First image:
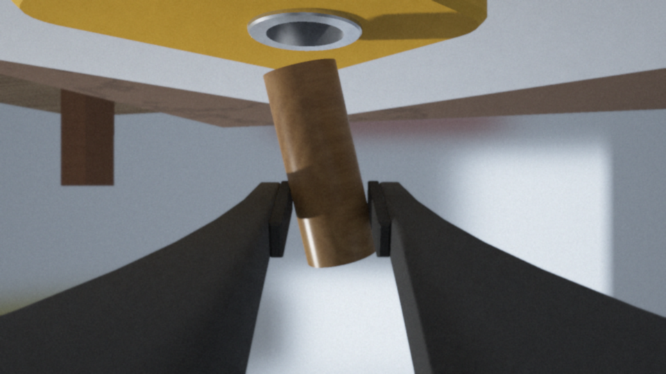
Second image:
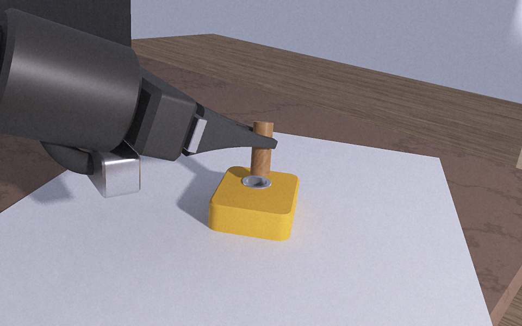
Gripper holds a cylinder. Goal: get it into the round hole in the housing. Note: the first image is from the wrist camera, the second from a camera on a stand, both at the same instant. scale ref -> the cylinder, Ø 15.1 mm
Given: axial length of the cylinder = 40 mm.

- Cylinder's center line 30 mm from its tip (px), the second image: (262, 135)
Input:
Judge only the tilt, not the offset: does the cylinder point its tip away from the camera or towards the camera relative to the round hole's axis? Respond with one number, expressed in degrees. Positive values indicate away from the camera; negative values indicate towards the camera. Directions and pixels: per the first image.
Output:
-6.4
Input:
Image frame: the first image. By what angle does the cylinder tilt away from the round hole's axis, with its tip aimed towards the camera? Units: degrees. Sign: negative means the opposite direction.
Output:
6.4
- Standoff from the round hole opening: 6 mm
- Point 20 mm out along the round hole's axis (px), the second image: (259, 157)
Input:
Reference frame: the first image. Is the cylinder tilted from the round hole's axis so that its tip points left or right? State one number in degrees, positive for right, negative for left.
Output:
-13.1
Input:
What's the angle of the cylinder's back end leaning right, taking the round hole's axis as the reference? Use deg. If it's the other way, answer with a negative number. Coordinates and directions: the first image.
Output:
13.1
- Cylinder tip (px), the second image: (259, 174)
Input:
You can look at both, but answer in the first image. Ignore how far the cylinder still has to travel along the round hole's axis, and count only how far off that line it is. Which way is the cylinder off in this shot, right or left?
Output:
It's off to the left.
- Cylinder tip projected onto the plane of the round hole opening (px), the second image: (259, 181)
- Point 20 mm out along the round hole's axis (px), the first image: (305, 135)
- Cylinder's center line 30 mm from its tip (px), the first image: (332, 210)
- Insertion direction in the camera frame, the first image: [0.00, -1.00, 0.00]
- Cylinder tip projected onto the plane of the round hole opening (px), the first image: (299, 37)
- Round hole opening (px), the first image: (305, 35)
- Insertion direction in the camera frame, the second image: [-0.09, 0.92, 0.38]
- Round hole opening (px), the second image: (256, 181)
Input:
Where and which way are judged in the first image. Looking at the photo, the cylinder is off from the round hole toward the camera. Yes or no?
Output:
No
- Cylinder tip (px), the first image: (299, 68)
